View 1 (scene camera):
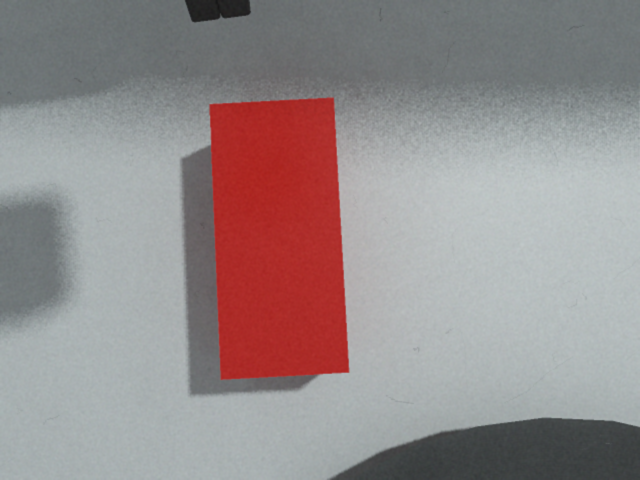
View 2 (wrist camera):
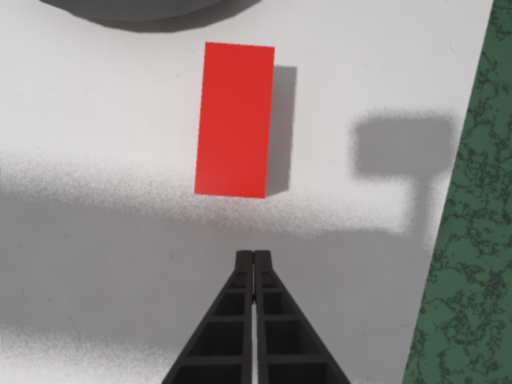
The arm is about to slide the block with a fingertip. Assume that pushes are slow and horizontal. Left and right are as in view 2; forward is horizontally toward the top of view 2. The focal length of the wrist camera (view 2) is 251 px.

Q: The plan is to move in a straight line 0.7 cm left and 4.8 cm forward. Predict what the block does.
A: It slides along with almost no turn.

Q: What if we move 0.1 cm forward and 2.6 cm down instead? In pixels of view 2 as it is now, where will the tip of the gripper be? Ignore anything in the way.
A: (253, 247)

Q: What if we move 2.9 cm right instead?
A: (303, 258)

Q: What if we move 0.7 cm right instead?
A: (265, 258)

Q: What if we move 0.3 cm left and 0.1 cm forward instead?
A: (248, 256)

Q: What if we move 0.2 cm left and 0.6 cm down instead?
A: (249, 256)

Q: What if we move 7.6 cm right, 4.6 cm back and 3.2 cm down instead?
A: (362, 313)

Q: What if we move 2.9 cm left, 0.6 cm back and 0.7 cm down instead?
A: (205, 266)
